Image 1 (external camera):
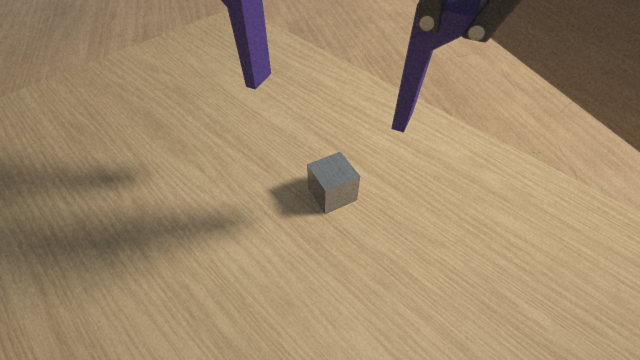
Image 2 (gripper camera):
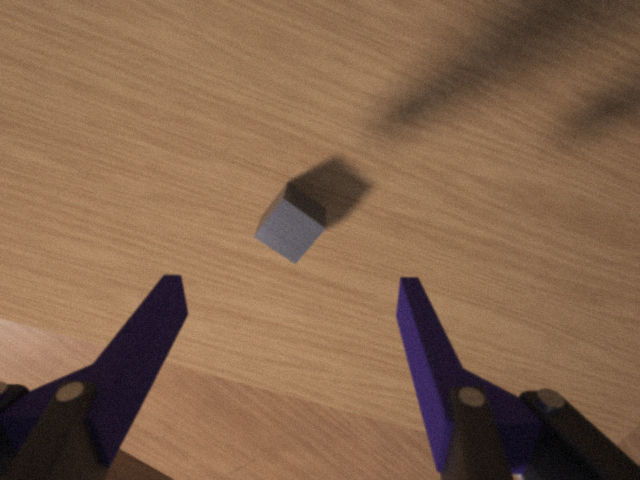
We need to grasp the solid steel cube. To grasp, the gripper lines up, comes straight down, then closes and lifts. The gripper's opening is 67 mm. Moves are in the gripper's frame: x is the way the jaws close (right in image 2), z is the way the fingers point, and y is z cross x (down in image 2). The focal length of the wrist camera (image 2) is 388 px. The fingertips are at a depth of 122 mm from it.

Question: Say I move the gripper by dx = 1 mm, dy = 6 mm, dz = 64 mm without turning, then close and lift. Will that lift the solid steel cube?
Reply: Yes

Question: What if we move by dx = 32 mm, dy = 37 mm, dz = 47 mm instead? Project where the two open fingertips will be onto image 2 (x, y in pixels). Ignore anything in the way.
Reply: (297, 304) and (441, 305)

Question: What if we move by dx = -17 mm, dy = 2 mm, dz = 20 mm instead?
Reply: (156, 267) and (340, 268)

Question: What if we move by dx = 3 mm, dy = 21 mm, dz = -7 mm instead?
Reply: (197, 362) and (404, 365)
